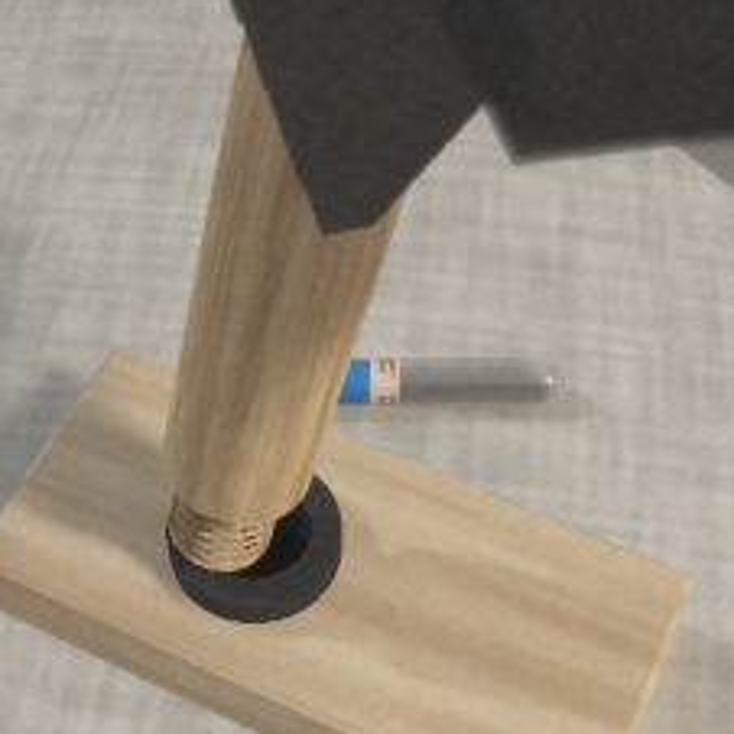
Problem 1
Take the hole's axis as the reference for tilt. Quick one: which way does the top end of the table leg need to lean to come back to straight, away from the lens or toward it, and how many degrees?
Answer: Toward the lens, 2.6°
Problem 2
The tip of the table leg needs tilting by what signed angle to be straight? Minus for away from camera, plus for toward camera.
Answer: -2.6°
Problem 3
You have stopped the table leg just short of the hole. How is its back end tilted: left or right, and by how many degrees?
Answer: Right, 13.2°
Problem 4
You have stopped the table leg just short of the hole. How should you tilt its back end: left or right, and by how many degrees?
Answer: Left, 13.2°
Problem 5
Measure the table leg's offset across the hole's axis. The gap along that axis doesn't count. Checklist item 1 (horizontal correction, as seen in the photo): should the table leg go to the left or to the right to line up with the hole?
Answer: Right
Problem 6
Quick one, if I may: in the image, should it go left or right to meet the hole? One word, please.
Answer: right
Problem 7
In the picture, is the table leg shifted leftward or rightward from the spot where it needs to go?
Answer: It's shifted leftward.
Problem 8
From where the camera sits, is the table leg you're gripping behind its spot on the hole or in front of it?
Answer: In front
